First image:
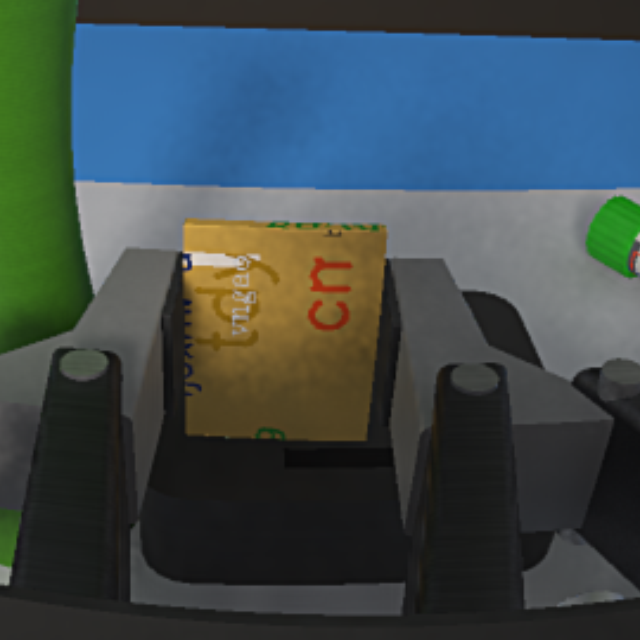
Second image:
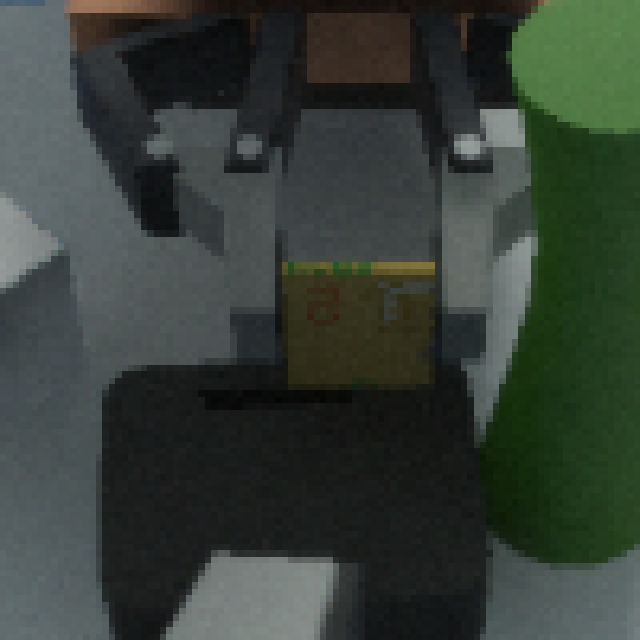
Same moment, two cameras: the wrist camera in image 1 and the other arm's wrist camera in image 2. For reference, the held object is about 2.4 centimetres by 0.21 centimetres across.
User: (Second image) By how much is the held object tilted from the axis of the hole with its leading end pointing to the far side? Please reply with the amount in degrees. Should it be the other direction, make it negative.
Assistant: +4
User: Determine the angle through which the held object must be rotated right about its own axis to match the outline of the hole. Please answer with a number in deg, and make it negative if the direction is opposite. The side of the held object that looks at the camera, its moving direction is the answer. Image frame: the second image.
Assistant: +3
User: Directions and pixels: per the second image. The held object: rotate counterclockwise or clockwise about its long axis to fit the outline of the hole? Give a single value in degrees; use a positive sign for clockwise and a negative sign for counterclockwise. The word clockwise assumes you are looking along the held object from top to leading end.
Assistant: -3
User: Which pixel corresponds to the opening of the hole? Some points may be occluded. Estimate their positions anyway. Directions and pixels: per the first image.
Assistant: (377, 457)
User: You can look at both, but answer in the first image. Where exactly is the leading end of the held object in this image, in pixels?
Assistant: (276, 435)
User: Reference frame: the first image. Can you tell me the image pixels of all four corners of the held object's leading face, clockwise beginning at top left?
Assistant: (188, 425), (364, 432), (365, 442), (186, 435)
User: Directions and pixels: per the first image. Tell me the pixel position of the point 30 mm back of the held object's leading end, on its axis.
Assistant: (285, 240)
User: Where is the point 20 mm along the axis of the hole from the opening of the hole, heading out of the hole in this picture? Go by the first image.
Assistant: (396, 346)
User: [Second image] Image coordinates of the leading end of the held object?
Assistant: (359, 381)
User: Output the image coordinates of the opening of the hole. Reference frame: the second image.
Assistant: (275, 397)
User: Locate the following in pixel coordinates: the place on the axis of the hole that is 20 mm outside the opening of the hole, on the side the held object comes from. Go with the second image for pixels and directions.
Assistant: (270, 321)
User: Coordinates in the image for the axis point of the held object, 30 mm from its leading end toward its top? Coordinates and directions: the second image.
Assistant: (359, 274)
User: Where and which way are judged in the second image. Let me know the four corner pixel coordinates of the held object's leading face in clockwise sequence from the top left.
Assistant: (288, 375), (430, 375), (430, 386), (287, 386)
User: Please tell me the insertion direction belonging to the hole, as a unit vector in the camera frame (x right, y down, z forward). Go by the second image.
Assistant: [0.00, 0.73, 0.69]
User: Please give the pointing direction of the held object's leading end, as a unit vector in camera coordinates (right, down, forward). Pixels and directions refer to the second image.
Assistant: [-0.02, 0.67, 0.74]
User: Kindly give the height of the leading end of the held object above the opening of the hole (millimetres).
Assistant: 4 mm
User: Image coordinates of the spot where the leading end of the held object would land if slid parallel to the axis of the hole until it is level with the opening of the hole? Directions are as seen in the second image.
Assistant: (359, 395)
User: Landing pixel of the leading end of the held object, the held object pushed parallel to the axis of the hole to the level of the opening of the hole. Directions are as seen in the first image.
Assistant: (274, 455)
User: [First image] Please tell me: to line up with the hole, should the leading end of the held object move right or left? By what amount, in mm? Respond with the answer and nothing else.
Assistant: right, 14 mm
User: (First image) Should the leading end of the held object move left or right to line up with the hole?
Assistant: right
